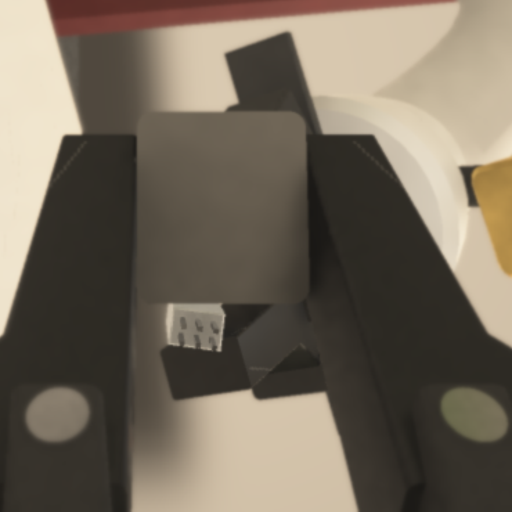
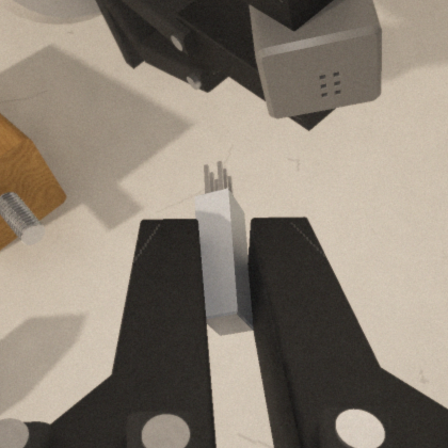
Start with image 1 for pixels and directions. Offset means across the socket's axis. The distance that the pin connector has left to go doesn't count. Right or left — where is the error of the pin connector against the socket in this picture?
Right
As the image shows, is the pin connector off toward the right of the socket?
Yes
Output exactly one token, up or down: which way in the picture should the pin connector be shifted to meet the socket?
up
